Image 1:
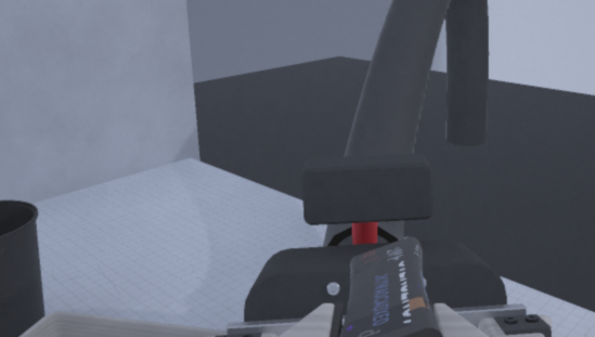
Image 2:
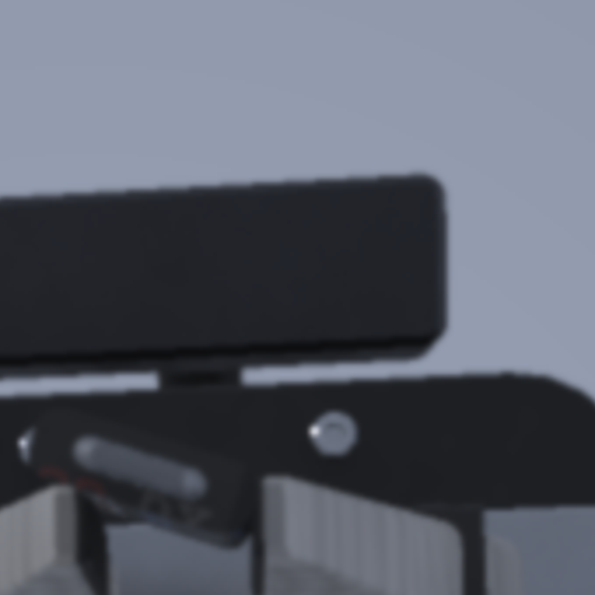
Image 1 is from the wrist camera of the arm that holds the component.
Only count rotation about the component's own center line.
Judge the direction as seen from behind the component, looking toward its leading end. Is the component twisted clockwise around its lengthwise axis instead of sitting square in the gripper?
No
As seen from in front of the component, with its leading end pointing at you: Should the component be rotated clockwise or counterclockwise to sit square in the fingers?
Counterclockwise
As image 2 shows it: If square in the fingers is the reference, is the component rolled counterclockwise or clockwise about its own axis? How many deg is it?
Clockwise, 20 degrees
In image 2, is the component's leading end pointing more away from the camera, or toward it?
Toward
